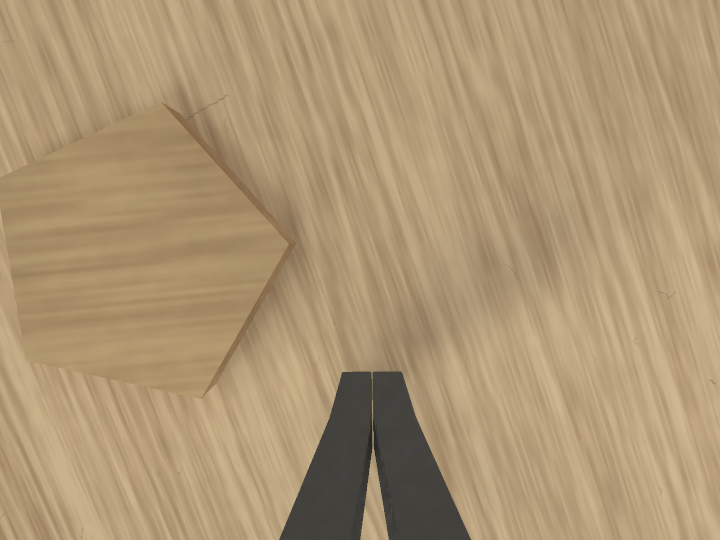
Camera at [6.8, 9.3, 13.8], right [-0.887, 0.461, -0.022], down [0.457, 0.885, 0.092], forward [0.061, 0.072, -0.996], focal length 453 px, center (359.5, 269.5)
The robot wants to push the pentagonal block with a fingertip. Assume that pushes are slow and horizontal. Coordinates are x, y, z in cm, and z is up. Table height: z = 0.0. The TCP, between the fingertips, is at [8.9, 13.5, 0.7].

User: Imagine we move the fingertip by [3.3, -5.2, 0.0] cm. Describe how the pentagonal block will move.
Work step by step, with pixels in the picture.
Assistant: The push goes from [372, 386] to [189, 281].
In the picture, it goes mostly left.
The center of mass is at [145, 258].
The push's line passes through the center of mass.
Pushing left, through the center of mass, slides it with almost no turn.
Answer: It slides along with almost no turn.
